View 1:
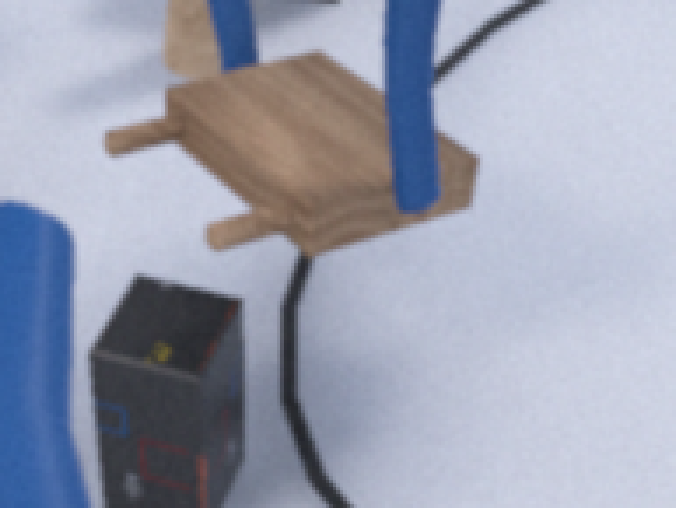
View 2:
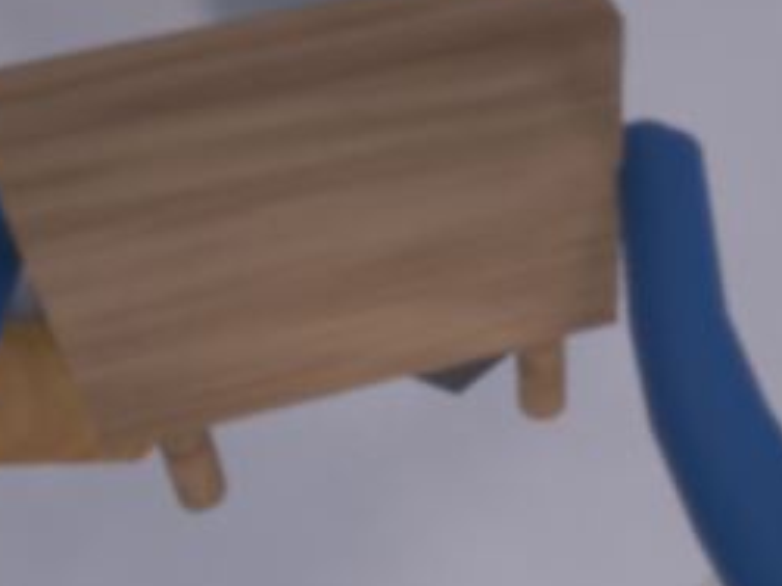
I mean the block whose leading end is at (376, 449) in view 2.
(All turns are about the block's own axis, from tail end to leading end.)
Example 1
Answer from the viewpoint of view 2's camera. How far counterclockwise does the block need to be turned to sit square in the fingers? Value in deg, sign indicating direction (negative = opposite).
-16.3
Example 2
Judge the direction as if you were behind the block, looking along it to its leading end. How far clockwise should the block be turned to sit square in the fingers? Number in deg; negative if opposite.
16.3
